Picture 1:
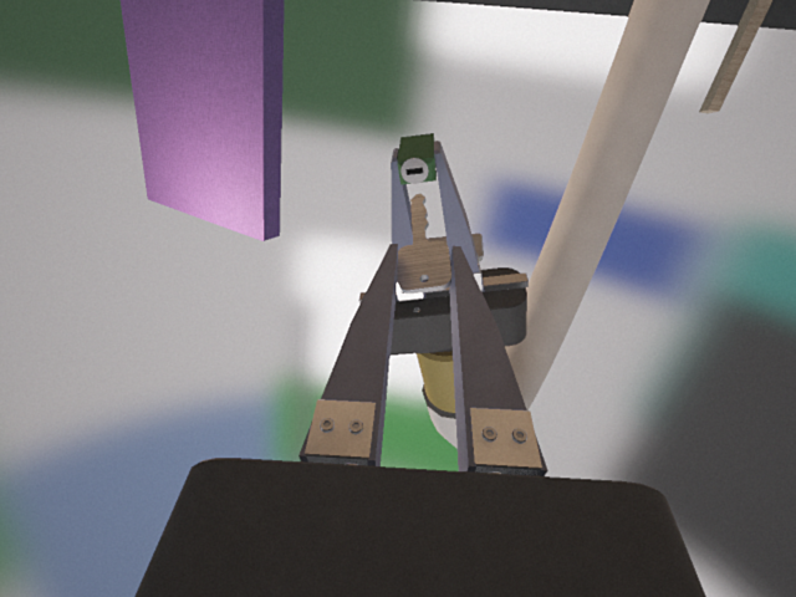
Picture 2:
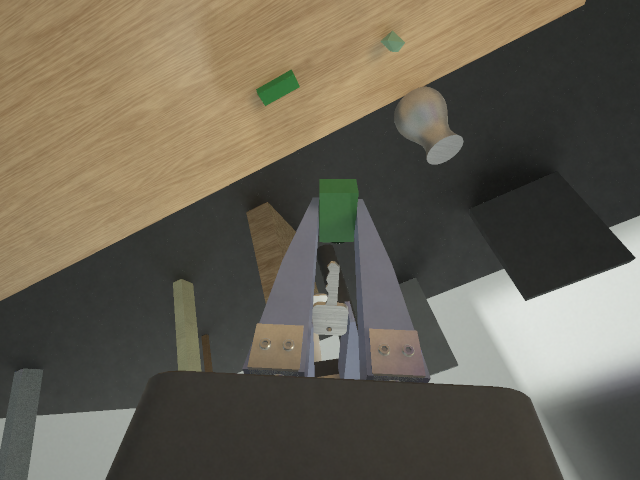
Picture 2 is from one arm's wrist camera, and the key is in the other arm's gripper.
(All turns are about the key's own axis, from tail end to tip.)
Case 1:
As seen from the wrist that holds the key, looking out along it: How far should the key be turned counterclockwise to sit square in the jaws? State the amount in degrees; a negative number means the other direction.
-12
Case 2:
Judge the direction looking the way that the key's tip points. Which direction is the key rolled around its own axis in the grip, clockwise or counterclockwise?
counterclockwise
